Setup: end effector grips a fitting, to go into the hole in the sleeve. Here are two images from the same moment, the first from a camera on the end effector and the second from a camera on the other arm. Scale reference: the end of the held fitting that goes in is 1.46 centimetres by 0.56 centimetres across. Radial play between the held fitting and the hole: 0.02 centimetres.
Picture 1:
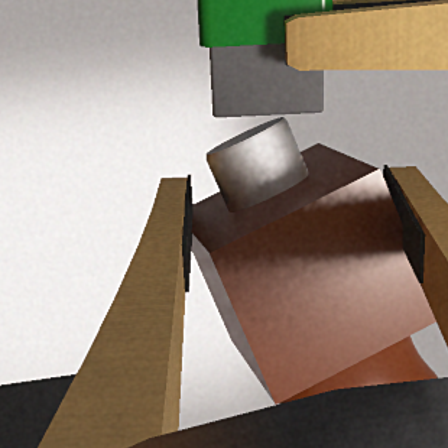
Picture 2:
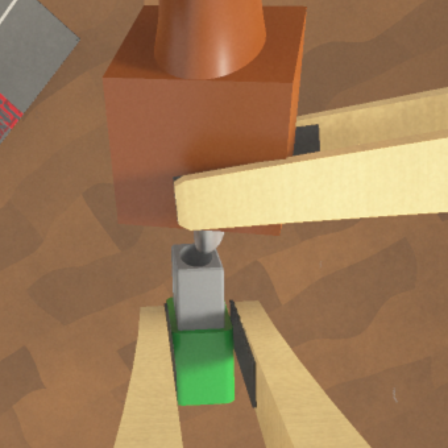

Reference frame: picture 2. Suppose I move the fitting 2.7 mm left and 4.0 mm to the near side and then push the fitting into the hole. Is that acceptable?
Not yet. Swing the fitting's rear end 20 degrees to the far side, pivoting on its leading end. Twist it 14 degrees counterclockwise, as seen from its rear end. Then make that move, and guide it straight in.
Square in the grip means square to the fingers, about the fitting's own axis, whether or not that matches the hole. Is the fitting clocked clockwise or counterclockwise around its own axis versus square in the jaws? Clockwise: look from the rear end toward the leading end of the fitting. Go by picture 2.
Clockwise
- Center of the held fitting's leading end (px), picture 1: [244, 135]
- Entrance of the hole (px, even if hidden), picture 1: [266, 110]
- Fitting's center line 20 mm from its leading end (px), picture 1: [291, 243]
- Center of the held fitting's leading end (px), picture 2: [209, 231]
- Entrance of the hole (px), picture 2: [195, 255]
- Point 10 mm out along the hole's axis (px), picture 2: [194, 202]
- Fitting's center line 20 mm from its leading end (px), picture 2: [210, 136]
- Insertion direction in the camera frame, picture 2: [0.07, 0.94, 0.33]
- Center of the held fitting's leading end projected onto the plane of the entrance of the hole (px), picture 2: [210, 248]
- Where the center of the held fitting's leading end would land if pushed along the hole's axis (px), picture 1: [244, 115]
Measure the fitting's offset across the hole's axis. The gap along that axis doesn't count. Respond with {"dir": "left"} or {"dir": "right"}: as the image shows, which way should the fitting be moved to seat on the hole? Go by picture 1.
{"dir": "right"}
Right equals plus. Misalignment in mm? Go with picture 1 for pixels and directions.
-3.7 mm
